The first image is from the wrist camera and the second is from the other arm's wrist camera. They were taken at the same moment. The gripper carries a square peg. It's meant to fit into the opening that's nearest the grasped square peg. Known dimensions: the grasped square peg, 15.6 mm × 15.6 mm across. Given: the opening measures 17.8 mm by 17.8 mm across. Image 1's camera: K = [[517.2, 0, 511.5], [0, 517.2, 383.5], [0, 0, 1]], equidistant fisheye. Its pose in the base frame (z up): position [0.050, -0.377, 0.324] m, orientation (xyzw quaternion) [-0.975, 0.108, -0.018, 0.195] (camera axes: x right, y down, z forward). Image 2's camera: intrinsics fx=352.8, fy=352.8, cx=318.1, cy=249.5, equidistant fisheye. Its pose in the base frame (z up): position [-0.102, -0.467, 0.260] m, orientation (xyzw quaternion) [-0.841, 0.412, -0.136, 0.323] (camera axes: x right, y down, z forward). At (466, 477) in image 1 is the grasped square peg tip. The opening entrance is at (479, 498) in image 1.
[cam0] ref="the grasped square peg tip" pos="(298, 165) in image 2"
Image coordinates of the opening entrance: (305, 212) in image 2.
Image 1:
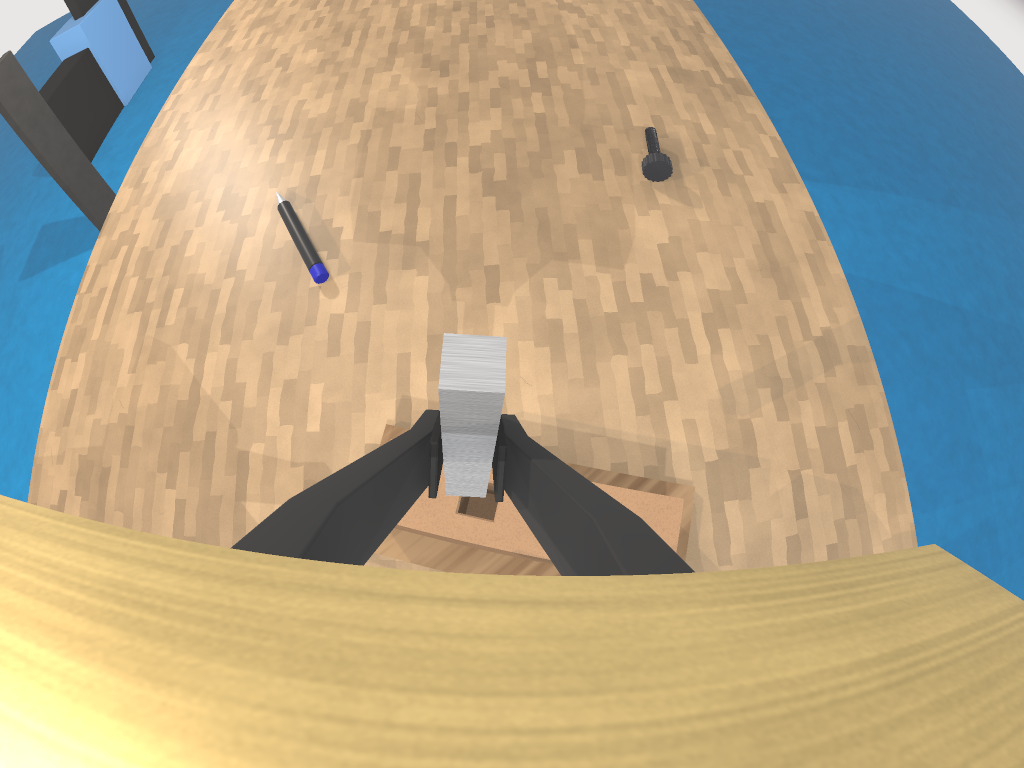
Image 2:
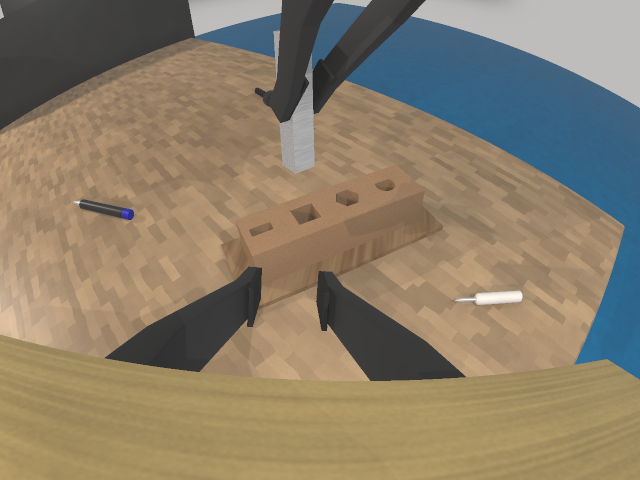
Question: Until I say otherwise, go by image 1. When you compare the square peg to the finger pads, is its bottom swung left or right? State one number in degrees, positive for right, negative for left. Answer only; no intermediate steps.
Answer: 0

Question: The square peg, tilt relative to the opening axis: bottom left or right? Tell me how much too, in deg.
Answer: 6 deg left

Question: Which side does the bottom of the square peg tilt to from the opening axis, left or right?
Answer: left

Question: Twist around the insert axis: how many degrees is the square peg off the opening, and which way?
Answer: 11°, counterclockwise

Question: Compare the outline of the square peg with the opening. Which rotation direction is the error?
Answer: Counterclockwise

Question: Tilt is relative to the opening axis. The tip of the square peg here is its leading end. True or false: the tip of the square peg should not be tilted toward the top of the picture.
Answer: False

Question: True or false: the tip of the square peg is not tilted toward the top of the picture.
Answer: True

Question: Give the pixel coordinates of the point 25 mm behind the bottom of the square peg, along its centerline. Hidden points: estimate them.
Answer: (467, 456)

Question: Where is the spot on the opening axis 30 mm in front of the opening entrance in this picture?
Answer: (474, 486)

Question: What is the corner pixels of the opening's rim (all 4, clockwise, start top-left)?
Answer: (466, 477), (501, 485), (493, 520), (457, 512)

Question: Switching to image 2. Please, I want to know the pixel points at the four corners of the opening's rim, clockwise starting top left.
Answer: (290, 209), (311, 202), (321, 215), (299, 223)

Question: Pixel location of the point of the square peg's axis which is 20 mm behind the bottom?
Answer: (297, 138)

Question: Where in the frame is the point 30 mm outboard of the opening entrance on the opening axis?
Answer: (303, 181)

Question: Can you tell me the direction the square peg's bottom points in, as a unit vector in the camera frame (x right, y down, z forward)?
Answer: [0.02, 0.76, 0.65]

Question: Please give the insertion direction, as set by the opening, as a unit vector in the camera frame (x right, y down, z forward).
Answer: [0.04, 0.66, 0.75]

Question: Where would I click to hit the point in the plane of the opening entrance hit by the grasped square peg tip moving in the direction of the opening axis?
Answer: (302, 213)

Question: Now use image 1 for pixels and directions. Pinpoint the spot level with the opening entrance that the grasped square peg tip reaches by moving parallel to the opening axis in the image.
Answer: (475, 497)

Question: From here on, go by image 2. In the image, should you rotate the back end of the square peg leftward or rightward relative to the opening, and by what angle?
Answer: Leftward, 2°
